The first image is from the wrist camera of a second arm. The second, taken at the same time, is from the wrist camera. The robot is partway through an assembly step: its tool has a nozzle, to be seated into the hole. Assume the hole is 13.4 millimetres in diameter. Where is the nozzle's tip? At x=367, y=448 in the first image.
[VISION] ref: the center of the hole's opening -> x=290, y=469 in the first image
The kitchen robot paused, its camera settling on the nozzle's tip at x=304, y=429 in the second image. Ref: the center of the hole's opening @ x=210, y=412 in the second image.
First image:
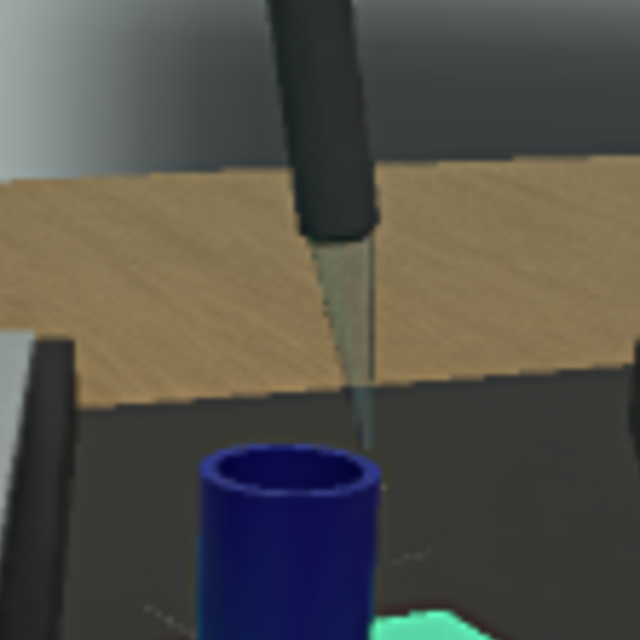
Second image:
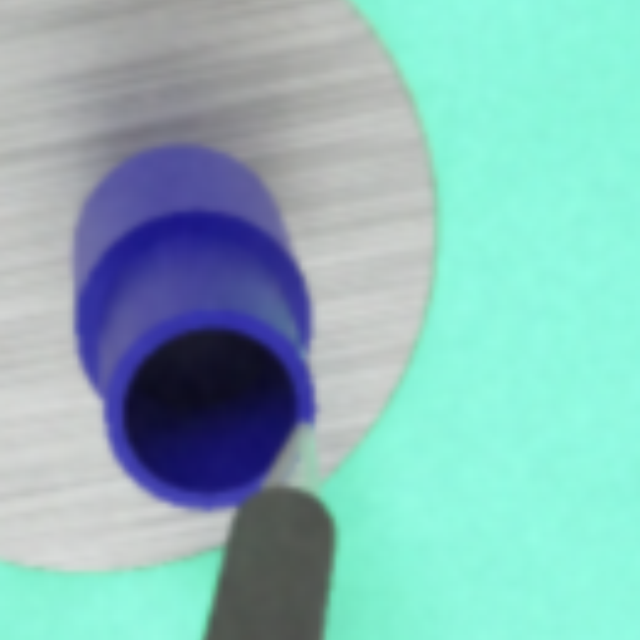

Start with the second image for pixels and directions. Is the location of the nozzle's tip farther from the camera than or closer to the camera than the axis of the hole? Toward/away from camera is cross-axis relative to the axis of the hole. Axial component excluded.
Farther
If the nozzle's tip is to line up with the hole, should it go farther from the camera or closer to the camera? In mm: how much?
2.6 mm closer
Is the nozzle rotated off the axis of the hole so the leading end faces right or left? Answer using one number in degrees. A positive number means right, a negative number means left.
10
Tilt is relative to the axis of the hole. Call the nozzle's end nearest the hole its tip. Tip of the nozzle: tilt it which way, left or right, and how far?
10° to the left
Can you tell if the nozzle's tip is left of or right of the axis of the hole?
Right
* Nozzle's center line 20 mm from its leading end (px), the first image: x=340, y=234
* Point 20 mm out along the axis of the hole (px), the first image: x=297, y=250
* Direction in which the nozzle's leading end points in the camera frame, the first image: [0.14, 0.96, 0.24]
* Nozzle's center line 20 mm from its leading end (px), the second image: x=284, y=531
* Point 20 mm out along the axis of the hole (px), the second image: x=229, y=513
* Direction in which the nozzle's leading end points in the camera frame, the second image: [0.17, -0.45, 0.88]
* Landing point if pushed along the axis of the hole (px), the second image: x=301, y=421
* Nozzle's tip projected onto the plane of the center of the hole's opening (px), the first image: x=367, y=467
